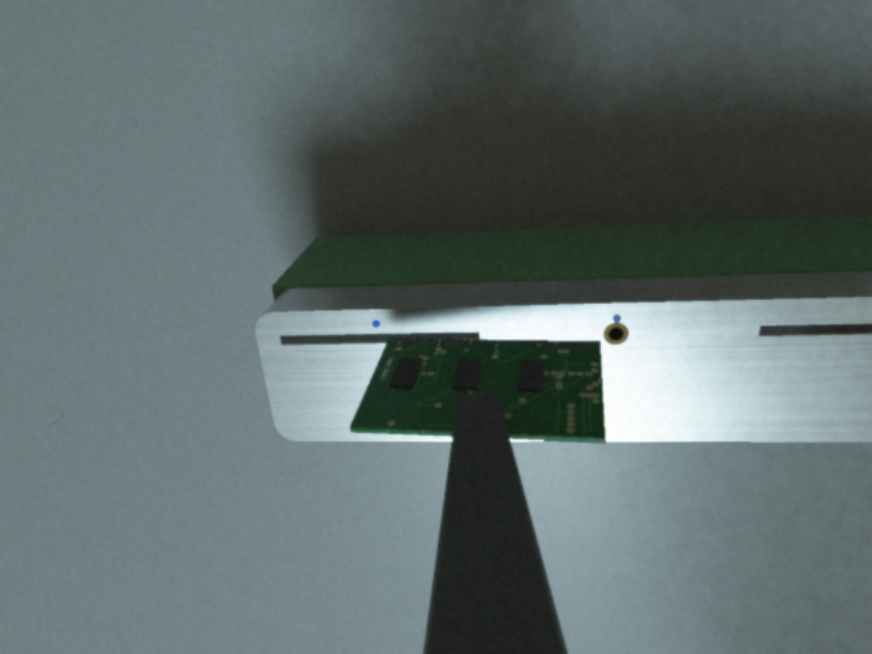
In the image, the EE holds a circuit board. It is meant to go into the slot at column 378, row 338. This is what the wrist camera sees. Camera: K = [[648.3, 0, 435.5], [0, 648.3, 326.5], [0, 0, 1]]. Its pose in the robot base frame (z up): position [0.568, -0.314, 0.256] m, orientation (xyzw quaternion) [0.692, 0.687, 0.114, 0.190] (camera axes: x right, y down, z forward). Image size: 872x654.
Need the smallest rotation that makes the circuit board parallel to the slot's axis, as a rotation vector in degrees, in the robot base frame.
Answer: [-5, -7, 0]
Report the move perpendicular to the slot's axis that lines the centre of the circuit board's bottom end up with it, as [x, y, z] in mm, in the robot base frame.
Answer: [3.2, -29.3, 0.0]
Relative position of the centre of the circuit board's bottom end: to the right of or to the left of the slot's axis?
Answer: right
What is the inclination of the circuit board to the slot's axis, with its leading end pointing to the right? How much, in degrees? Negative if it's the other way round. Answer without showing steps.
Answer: 3
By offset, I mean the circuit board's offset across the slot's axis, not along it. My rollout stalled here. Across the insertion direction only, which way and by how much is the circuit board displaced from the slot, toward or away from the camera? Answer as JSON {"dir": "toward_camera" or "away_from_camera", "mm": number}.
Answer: {"dir": "toward_camera", "mm": 10.3}
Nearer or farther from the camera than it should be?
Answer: nearer
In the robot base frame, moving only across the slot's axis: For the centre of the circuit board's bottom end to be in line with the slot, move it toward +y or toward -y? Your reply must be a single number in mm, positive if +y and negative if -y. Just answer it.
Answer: -29.3
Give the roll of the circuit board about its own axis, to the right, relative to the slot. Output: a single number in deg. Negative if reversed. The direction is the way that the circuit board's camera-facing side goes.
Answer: -1
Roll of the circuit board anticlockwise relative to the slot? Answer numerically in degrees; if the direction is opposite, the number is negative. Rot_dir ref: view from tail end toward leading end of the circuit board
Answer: 1
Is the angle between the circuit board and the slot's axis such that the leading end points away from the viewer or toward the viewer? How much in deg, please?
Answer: toward, 8°
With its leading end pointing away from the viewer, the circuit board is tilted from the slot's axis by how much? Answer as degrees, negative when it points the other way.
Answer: -8
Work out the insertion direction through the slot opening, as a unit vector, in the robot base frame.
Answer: [0.00, 0.00, -1.00]
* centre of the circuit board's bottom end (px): (491, 341)
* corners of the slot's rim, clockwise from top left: (280, 336), (479, 332), (479, 341), (281, 344)
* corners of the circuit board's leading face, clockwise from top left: (391, 337), (598, 339), (598, 345), (392, 342)
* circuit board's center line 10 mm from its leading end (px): (486, 365)
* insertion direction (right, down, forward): [0.10, -0.42, 0.90]
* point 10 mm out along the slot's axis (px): (370, 356)
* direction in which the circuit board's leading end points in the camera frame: [0.18, -0.53, 0.83]
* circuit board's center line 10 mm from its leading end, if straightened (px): (490, 360)
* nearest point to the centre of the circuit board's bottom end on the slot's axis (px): (372, 350)
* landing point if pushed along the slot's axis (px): (492, 329)
